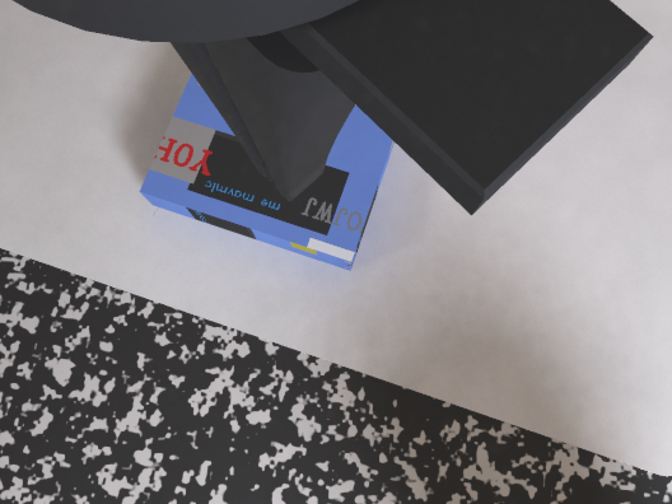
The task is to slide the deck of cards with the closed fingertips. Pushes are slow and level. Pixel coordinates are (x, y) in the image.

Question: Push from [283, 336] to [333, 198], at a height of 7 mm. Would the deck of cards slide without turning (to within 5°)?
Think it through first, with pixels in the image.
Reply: In the image, it goes mostly up.
The center of mass is at [274, 163].
The push's line passes right of the center of mass.
Pushing up, right of the center of mass, turns it counterclockwise.
Answer: No
